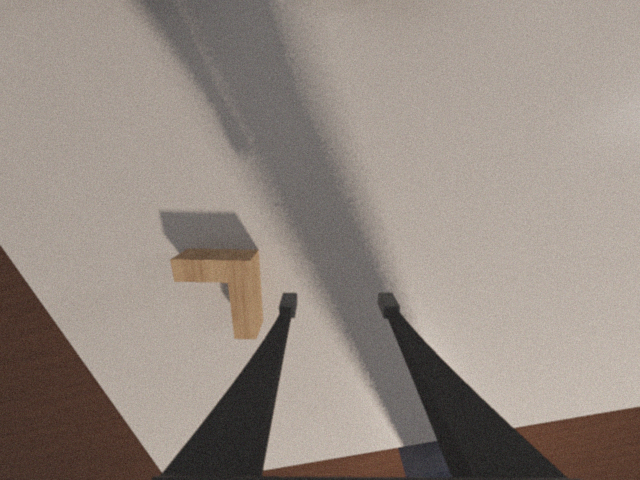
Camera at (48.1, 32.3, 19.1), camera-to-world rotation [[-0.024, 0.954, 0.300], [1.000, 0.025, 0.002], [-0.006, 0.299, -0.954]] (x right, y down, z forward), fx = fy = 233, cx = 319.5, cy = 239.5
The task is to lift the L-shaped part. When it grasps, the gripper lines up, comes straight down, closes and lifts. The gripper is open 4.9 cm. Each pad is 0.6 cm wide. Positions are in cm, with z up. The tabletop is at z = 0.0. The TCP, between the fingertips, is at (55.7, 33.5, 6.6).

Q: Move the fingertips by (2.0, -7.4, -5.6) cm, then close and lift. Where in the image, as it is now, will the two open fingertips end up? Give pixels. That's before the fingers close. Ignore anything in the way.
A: (218, 282) and (274, 282)

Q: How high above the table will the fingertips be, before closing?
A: 1.0 cm

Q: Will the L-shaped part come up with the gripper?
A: Yes.

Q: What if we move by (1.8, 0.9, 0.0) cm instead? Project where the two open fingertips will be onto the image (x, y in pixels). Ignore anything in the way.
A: (312, 323) and (389, 323)

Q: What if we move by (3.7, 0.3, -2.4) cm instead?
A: (305, 324) and (369, 325)

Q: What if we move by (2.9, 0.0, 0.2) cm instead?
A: (297, 339) and (373, 340)

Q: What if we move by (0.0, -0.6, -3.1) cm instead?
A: (293, 275) and (359, 275)

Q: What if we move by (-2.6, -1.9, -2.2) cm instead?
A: (272, 245) and (345, 245)

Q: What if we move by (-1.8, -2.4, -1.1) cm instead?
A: (261, 262) and (338, 262)

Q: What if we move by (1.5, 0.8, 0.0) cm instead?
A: (309, 319) and (387, 320)

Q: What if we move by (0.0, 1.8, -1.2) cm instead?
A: (326, 289) and (400, 289)
